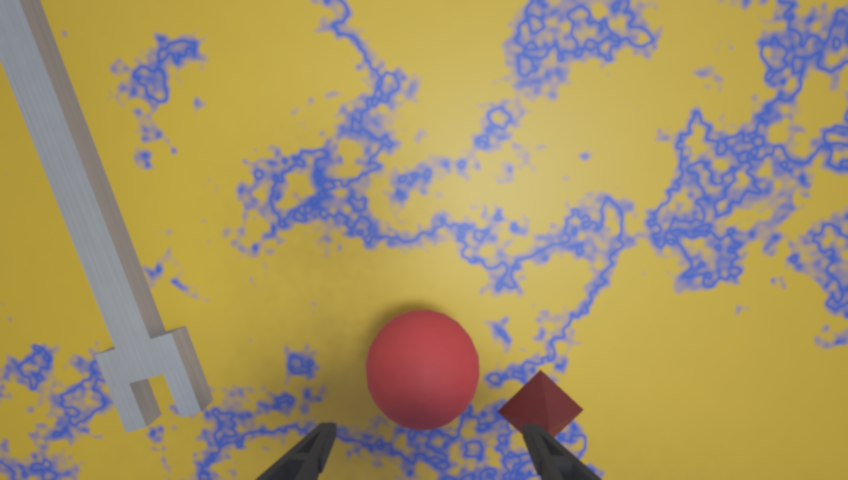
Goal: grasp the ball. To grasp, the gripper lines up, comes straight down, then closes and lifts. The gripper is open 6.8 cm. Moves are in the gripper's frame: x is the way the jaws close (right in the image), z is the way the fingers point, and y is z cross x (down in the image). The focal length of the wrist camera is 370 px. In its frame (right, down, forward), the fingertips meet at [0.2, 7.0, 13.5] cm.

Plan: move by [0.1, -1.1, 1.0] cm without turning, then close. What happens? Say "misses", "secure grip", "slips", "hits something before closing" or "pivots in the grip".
slips

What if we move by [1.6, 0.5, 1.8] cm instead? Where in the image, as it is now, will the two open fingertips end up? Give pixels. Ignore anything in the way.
[386, 413] and [550, 414]

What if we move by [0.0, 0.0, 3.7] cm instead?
[356, 380] and [502, 381]

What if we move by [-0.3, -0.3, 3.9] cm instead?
[351, 372] and [496, 373]

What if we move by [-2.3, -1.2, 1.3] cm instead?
[287, 380] and [457, 381]
